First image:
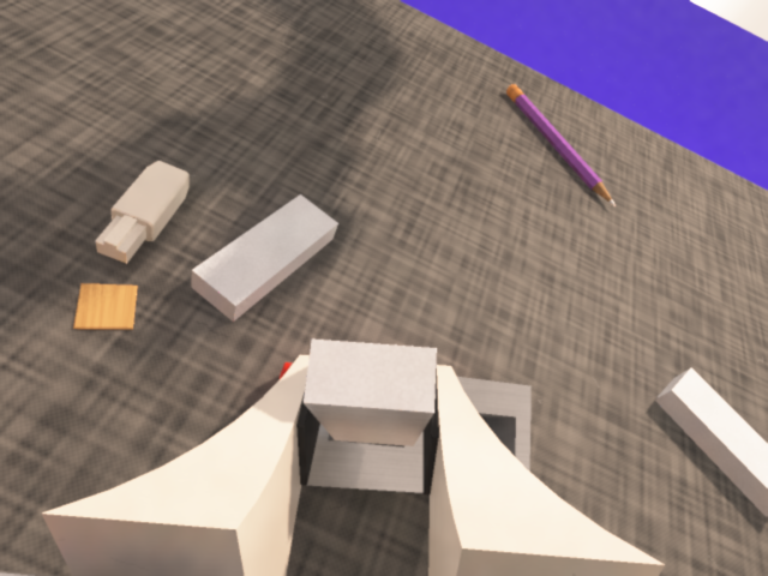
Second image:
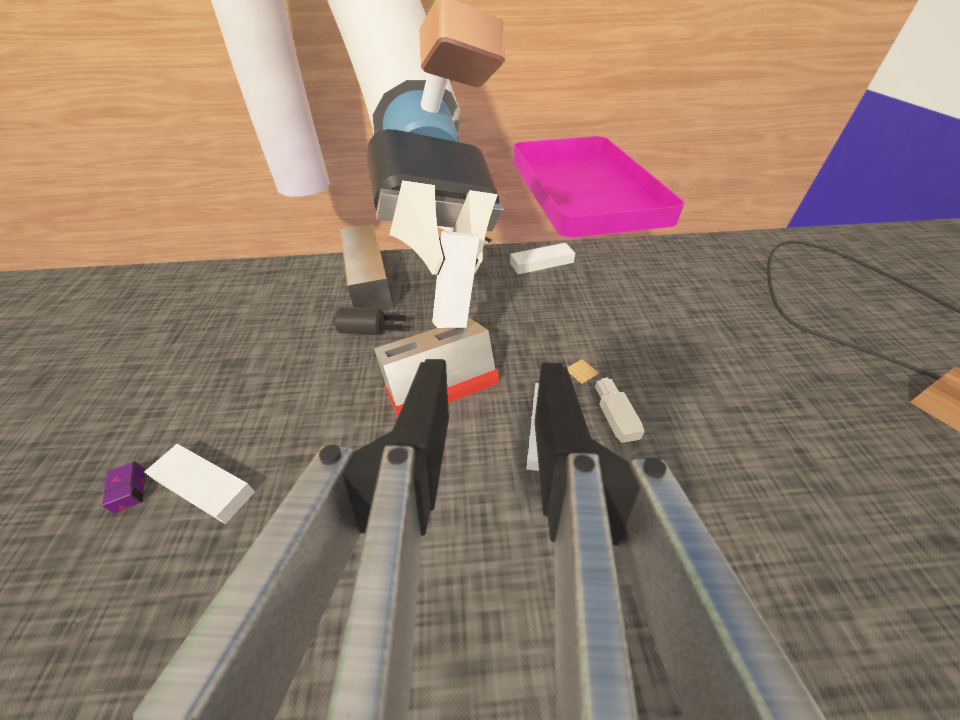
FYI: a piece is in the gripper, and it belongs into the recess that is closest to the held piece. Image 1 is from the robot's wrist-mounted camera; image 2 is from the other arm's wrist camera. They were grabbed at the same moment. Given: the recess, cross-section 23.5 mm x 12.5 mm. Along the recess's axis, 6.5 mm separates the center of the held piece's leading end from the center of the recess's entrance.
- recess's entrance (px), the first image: (369, 422)
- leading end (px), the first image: (375, 422)
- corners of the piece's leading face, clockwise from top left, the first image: (339, 400), (415, 406), (413, 446), (334, 440)
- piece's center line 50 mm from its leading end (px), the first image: (372, 390)
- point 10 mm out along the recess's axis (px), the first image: (378, 422)
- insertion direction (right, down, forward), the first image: [-0.29, 0.23, 0.93]
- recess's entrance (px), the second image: (451, 332)
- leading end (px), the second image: (449, 324)
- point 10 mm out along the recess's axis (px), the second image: (448, 320)
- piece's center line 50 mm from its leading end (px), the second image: (457, 255)
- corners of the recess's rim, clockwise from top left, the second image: (433, 335), (462, 325), (469, 330), (439, 340)
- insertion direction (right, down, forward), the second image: [0.18, 0.88, 0.44]
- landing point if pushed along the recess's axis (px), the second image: (451, 332)
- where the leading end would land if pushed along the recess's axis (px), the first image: (369, 422)

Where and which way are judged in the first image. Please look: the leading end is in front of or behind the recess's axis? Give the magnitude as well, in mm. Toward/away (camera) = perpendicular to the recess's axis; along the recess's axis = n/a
behind, 0.1 mm

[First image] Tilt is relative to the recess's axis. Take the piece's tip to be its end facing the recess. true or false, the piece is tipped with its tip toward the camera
false

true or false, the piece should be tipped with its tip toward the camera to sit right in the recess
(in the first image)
true

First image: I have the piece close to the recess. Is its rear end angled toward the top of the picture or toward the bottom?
Top

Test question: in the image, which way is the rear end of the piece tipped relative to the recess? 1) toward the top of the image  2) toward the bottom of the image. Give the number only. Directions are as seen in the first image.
1

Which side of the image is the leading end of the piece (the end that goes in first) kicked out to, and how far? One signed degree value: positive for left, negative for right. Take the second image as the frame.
19°
